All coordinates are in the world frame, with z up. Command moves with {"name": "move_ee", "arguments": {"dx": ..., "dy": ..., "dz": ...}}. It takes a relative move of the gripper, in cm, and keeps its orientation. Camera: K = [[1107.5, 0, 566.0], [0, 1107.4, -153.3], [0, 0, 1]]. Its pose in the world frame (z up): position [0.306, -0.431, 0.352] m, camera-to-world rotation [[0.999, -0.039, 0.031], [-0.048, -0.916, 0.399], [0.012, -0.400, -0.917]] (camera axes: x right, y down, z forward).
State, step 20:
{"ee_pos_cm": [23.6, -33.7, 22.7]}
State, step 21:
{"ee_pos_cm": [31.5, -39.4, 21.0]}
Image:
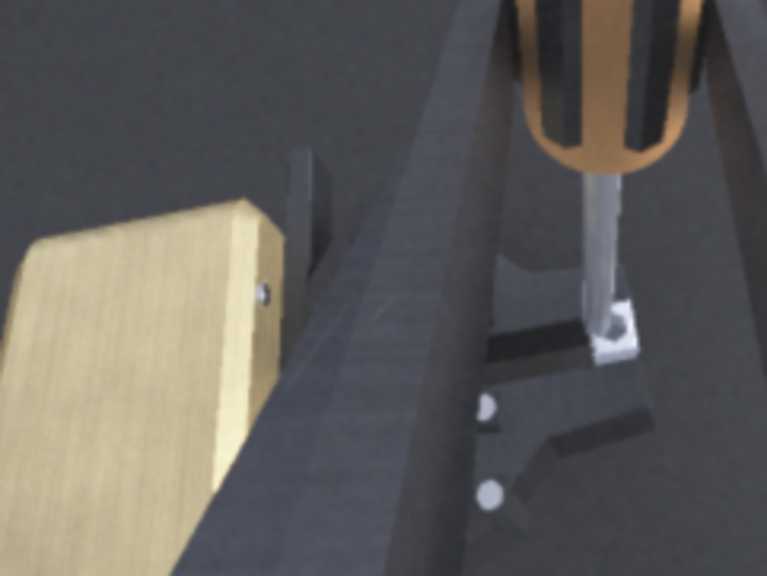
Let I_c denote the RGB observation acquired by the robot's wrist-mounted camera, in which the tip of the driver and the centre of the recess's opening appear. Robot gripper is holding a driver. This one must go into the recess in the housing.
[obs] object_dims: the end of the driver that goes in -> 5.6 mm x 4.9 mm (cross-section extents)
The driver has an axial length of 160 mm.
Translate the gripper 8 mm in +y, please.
{"name": "move_ee", "arguments": {"dx": 0.0, "dy": 0.8, "dz": 0.0}}

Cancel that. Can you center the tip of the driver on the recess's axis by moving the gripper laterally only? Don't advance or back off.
{"name": "move_ee", "arguments": {"dx": 0.3, "dy": -0.1, "dz": 0.0}}

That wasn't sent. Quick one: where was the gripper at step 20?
[23.6, -33.7, 22.7]
